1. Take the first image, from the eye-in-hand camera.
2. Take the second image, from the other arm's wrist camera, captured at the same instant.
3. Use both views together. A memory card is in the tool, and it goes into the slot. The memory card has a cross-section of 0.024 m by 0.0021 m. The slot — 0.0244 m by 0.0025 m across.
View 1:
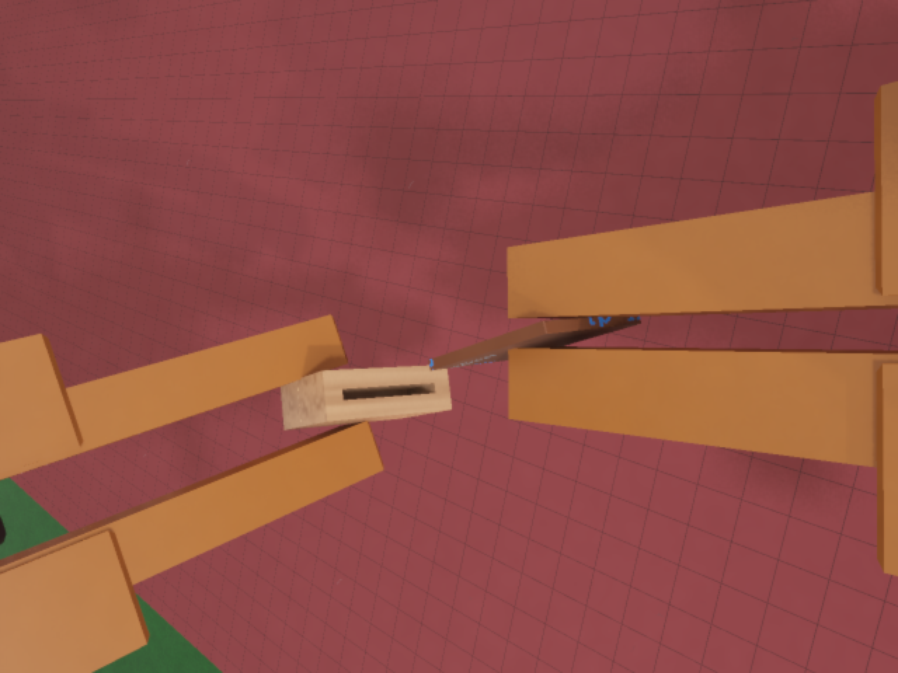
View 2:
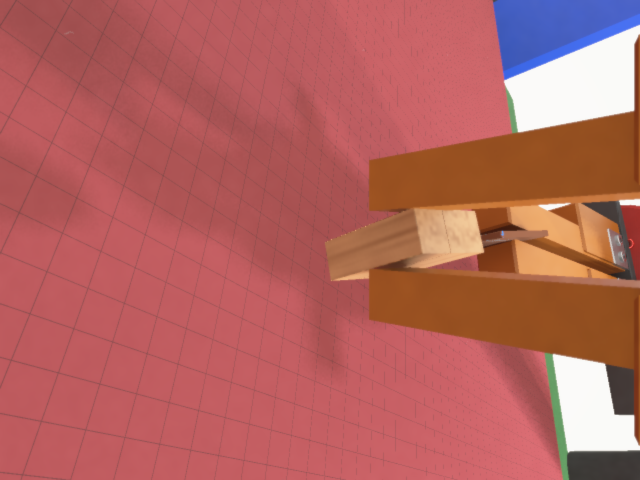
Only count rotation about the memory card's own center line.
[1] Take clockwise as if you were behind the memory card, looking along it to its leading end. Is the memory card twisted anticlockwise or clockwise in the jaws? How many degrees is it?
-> 4.0° anticlockwise
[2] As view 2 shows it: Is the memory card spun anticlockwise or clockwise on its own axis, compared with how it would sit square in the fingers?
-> clockwise
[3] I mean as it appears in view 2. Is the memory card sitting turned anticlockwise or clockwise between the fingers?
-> clockwise
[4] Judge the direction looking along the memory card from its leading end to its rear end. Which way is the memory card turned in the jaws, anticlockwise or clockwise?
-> clockwise
